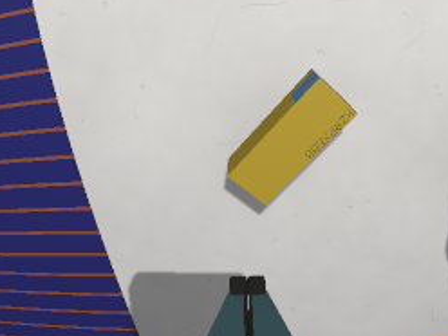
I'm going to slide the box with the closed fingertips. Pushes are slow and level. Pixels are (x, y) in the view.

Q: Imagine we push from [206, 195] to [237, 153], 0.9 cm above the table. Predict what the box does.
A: It slides, and turns clockwise by about 10° (seen from above).
